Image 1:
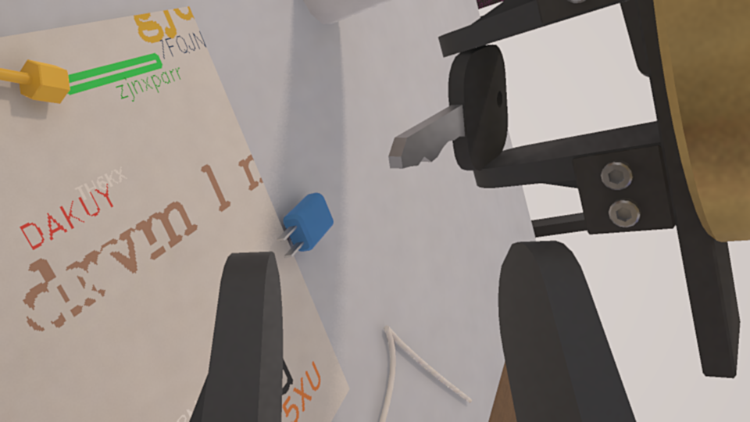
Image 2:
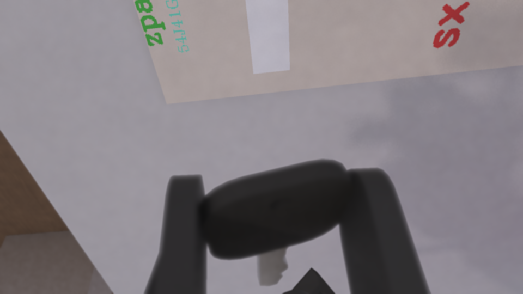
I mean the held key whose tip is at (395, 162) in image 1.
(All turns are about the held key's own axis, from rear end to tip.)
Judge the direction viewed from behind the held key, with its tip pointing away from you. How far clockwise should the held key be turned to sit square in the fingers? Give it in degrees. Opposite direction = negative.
11
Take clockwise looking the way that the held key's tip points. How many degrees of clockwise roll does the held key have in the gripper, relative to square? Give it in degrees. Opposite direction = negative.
-11
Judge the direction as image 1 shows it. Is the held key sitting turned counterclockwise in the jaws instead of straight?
No
